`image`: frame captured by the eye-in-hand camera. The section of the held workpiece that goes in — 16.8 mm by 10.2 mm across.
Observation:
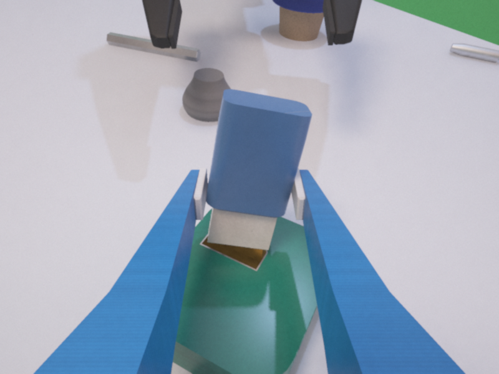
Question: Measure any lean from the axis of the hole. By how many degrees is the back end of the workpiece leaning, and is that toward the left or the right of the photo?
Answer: 6°, toward the right.
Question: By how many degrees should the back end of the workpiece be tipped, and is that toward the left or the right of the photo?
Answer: 6°, toward the left.
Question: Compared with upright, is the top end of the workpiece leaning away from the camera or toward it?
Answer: away
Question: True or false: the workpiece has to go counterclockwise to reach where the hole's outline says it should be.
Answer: False.
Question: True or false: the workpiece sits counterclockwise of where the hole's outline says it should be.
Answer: True.
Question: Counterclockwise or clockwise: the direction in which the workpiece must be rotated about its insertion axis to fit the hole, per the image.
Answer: clockwise
